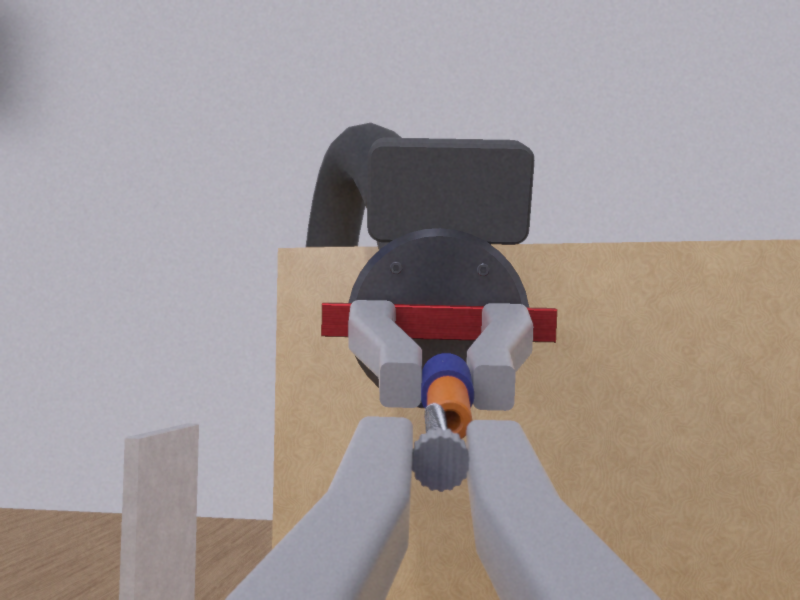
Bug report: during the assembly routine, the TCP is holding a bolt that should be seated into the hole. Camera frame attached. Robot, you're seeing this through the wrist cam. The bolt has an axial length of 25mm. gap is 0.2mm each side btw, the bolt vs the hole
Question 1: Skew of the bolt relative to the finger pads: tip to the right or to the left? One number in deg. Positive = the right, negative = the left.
-2
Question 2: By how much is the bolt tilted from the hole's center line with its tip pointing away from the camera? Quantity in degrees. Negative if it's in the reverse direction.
1
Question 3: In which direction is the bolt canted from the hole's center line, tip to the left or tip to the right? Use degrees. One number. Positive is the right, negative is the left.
-2
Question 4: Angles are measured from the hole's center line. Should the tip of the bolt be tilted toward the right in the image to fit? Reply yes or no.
yes
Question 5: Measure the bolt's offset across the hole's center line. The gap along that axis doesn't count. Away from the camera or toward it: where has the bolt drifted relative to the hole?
Toward it
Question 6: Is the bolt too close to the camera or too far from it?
Too close
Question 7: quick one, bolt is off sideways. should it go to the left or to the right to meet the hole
to the right
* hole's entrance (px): [449, 421]
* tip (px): [434, 412]
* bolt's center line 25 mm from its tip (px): [440, 463]
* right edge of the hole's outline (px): [461, 421]
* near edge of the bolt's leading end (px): [433, 403]
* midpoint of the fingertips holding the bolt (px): [439, 447]
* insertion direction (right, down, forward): [0.04, -0.19, 0.98]
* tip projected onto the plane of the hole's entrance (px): [434, 408]
